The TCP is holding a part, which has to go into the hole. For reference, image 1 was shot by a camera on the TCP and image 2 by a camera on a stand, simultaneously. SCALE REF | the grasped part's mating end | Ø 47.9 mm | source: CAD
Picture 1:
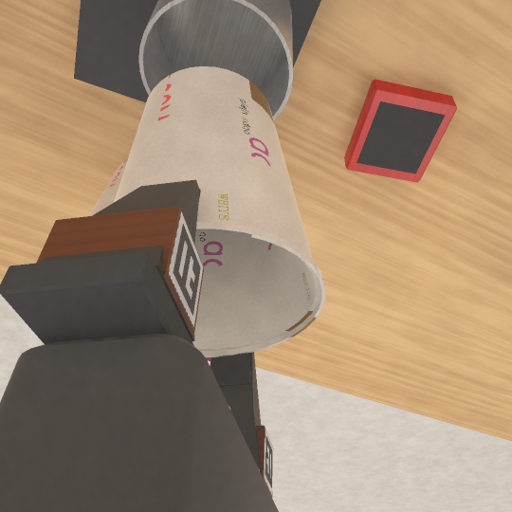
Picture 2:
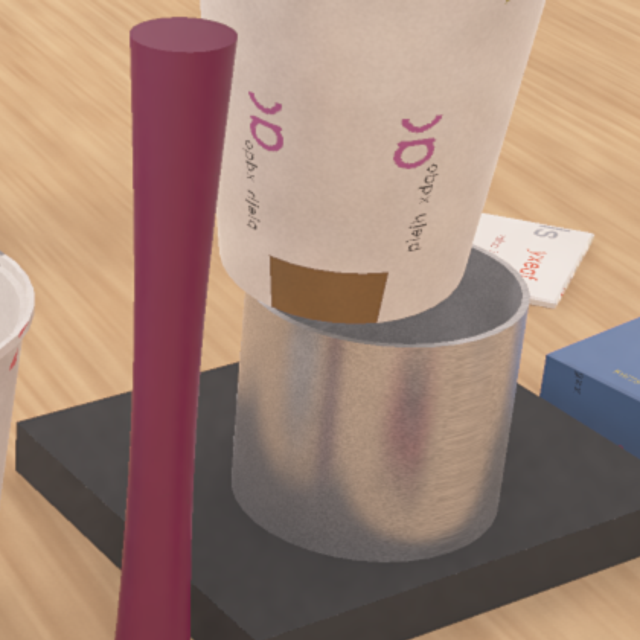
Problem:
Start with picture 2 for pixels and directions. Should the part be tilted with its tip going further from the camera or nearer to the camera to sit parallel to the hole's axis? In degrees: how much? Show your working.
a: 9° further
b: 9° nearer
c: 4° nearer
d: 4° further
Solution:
Tip at (341, 252)
50 mm back along its center line: (365, 22)
If it were straight, that would be at (365, 6)
The difference has a component of 13.0 px nearer to the camera
At about 1.72 px/mm, that's 13.0 / 1.72 = 7.6 mm
Its back end leans asin(7.6 / 50) = 9° that way, so its tip points further from the camera
Answer: b
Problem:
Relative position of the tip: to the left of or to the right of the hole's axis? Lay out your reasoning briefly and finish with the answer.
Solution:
Tip at (341, 252), hole at (386, 282)
Gap along the axis ≈ 10.7 mm
Pushed straight in, it lands at (336, 301)
Its miss has a component of 47.7 px to the left
Scale that way ≈ 5.03 px/mm
Offset = 47.7 / 5.03 = 9.5 mm
Answer: Left
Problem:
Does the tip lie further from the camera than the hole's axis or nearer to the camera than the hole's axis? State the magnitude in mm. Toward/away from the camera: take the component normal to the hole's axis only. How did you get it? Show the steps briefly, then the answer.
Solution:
Picture 2: tip at (341, 252), hole at (386, 282)
Picture 1: tip at (209, 123), hole at (216, 74)
Let g be the gap along the axis, d the offset away from picture 2's camera, and s the offset to the right in picture 2
s ≈ -9.5 mm
In picture 2 it looks 4.9 mm out along the axis: 0.9 g + 0.43 d + 0.01 s = 4.9
In picture 1 it looks 17.7 mm out along the axis: 0.46 g - 0.64 d - 0.62 s = 17.7
Solving: g = 10.7 mm, d = -10.8 mm
Answer: Nearer, 10.8 mm
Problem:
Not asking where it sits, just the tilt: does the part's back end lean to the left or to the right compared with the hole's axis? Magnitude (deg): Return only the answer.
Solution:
0°
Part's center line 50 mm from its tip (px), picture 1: (208, 223)
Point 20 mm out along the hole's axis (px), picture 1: (211, 101)
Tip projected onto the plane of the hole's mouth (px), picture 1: (212, 108)
